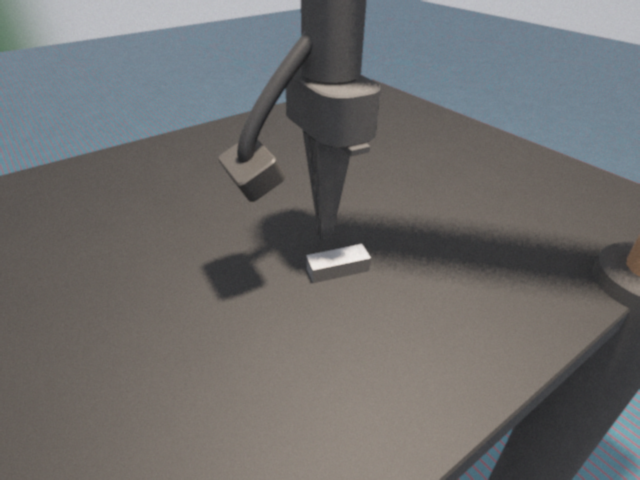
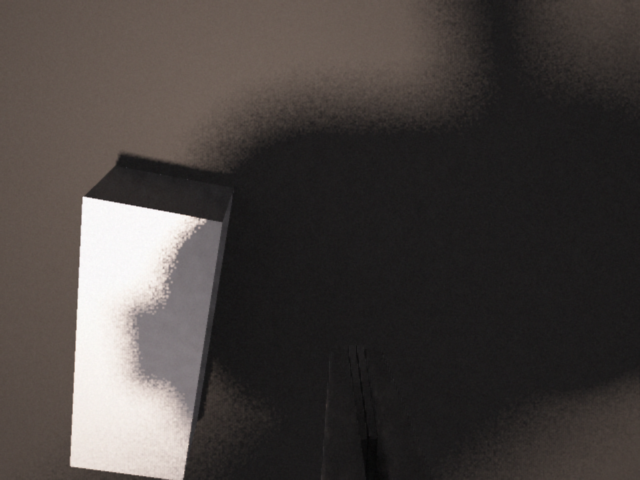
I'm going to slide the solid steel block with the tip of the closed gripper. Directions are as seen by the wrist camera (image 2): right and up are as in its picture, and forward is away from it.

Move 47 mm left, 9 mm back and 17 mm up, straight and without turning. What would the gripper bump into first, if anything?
The solid steel block

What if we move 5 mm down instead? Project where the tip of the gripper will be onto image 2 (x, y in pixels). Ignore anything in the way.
(354, 393)

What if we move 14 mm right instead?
(424, 367)
